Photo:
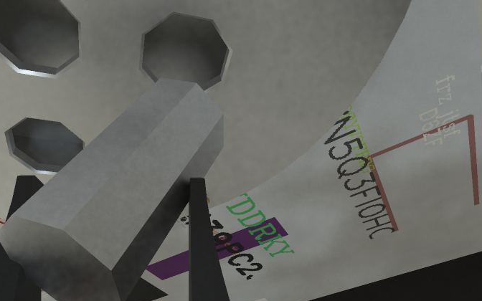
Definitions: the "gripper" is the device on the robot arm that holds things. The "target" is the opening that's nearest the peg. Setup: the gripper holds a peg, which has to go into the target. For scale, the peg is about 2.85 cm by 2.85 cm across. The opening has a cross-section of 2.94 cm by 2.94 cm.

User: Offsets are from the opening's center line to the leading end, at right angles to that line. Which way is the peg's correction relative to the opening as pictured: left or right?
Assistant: Right

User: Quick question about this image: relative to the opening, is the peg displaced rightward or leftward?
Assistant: It's displaced leftward.

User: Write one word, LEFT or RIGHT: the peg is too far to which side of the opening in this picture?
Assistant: LEFT

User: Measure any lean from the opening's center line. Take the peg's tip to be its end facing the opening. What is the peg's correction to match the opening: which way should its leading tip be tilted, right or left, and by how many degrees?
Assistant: Left, 24.5 degrees

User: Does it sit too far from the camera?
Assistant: Yes.

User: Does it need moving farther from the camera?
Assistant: No.

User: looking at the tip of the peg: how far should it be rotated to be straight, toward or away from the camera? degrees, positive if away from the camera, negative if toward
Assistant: -6.8°
